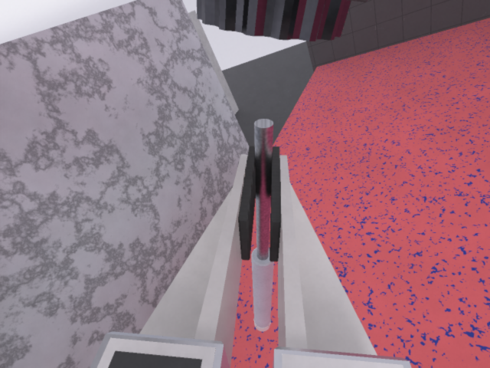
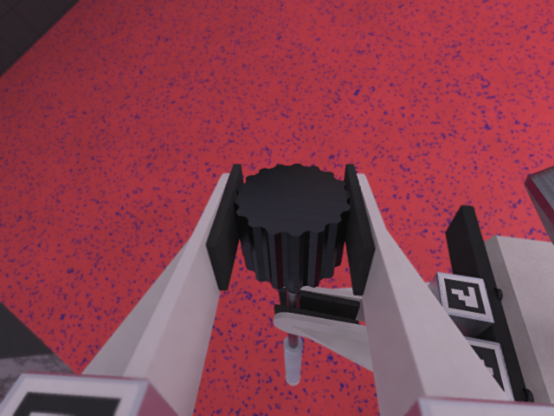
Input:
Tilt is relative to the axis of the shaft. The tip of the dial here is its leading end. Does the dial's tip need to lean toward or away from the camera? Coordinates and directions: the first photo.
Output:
It needs to lean away from the camera.
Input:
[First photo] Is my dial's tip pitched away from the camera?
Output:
No.
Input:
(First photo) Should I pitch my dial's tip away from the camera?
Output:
Yes.
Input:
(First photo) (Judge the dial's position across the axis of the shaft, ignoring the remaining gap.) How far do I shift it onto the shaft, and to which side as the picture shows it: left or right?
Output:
1.0 mm to the left
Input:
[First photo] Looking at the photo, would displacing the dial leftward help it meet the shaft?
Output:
Yes
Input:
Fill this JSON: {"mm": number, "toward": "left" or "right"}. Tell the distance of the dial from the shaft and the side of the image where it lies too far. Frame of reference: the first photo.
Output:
{"mm": 1.0, "toward": "right"}
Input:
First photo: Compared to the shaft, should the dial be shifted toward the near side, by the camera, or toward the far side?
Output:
Toward the near side, 0.6 mm.
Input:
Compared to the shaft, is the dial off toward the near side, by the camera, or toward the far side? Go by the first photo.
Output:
Toward the far side, 0.6 mm.
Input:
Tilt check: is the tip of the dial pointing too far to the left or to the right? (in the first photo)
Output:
left
